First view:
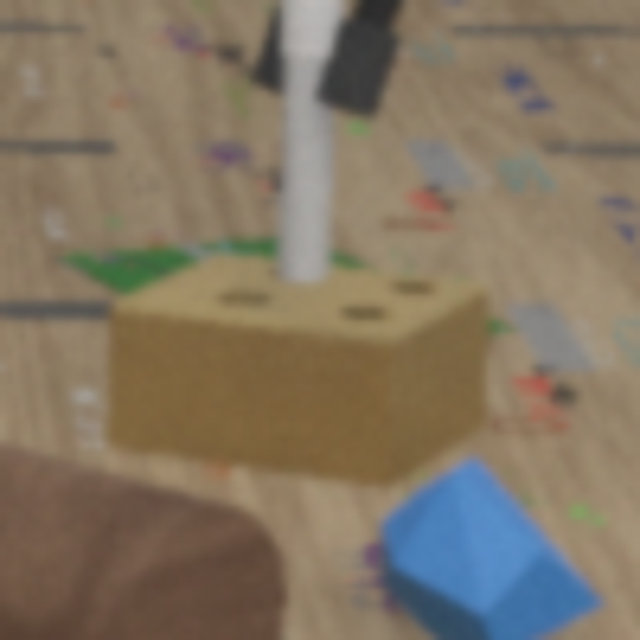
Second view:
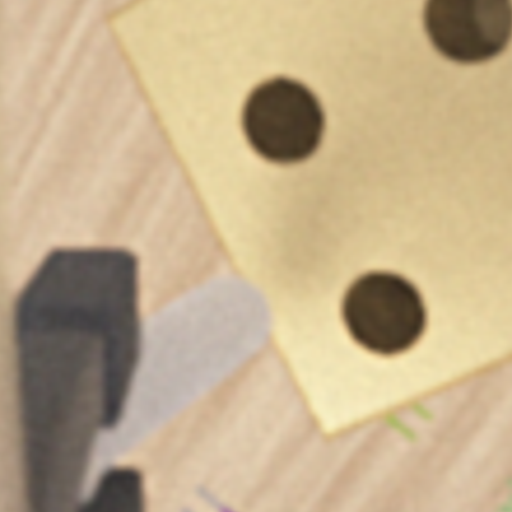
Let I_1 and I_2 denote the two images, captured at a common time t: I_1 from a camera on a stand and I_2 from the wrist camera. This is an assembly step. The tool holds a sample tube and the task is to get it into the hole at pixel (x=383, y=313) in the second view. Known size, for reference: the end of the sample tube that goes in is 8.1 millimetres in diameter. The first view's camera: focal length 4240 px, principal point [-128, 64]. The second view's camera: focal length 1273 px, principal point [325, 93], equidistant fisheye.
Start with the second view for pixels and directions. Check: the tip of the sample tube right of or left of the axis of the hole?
Left
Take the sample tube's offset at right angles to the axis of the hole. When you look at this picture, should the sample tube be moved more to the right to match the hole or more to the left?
right
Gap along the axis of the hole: 7.2 mm
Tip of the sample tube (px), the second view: [235, 314]
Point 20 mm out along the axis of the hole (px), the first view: [368, 192]
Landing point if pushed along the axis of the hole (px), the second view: [264, 295]
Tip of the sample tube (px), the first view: [302, 278]
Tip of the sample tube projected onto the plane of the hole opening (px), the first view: [301, 321]
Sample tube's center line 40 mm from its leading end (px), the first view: [311, 31]
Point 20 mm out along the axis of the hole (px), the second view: [313, 377]
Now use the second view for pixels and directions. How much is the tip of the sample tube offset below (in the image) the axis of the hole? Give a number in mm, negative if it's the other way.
-0.7
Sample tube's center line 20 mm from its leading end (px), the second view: [143, 378]
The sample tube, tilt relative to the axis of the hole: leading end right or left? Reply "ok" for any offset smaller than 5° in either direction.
ok
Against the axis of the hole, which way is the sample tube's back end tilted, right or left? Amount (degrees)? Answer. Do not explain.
Right, 1°
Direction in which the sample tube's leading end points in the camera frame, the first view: [-0.02, 0.99, 0.16]
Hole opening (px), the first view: [365, 313]
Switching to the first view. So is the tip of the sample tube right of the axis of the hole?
No
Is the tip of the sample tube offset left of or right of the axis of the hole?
Left
